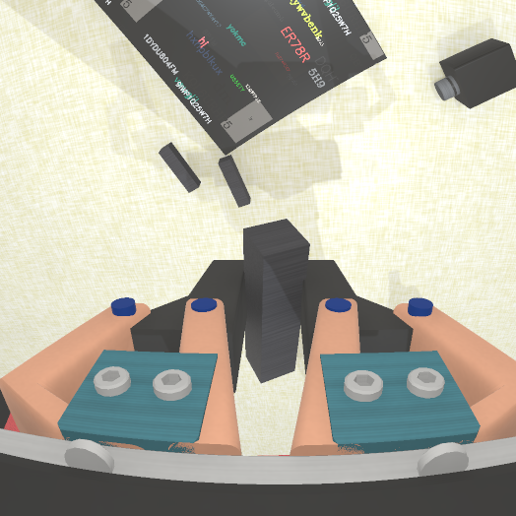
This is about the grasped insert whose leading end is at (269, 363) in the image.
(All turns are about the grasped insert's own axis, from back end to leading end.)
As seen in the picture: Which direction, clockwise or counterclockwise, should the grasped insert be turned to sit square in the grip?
clockwise

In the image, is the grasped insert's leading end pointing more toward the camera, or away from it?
away
